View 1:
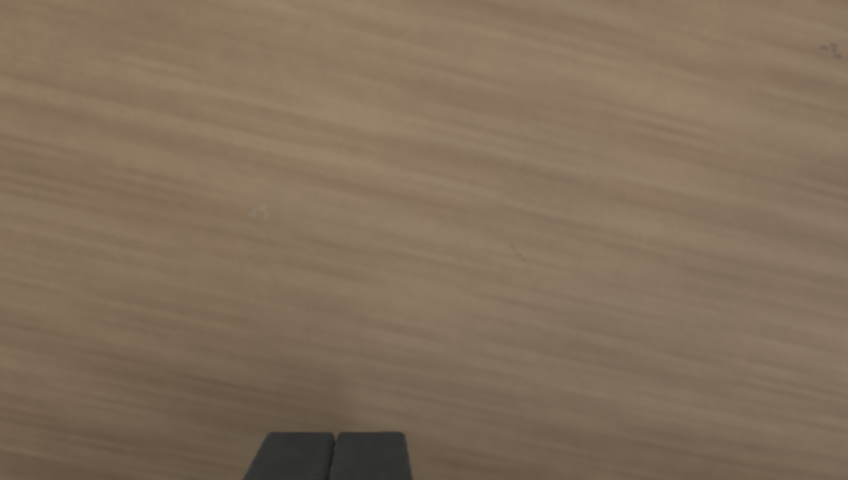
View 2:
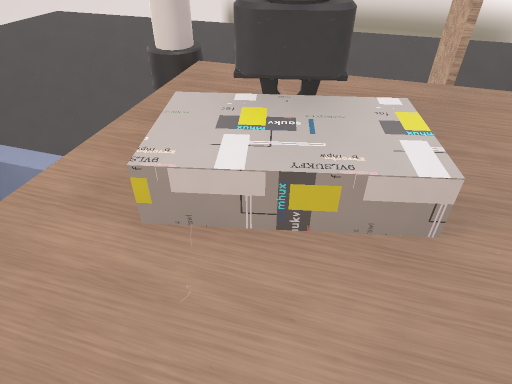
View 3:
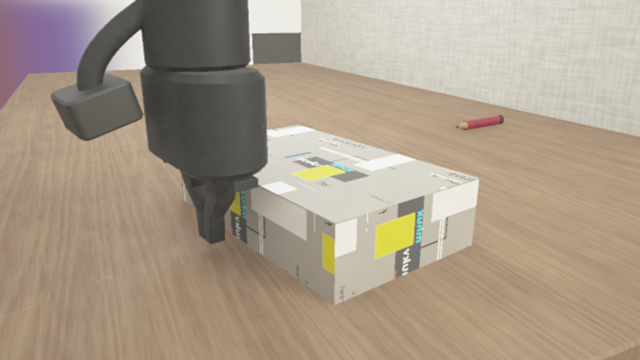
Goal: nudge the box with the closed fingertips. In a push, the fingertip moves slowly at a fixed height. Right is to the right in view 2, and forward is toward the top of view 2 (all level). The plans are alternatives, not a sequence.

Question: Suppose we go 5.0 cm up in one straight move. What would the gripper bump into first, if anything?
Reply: Nothing

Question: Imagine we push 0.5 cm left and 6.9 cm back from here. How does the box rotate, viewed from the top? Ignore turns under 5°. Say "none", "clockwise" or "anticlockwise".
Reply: none

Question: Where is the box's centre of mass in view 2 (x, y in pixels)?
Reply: [288, 154]
